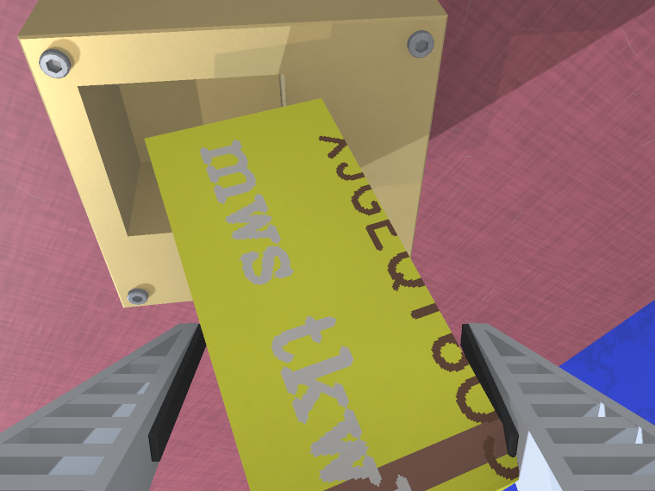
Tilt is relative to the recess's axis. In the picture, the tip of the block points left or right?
left
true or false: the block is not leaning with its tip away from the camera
true
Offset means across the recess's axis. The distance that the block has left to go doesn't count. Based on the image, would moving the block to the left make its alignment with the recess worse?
No
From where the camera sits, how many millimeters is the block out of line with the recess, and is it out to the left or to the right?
10 mm, to the right
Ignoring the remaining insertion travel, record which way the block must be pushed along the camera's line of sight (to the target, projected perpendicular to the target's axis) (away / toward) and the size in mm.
Away, 5 mm
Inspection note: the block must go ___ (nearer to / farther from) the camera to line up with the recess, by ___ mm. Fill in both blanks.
Farther from, 5 mm
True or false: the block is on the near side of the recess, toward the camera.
True
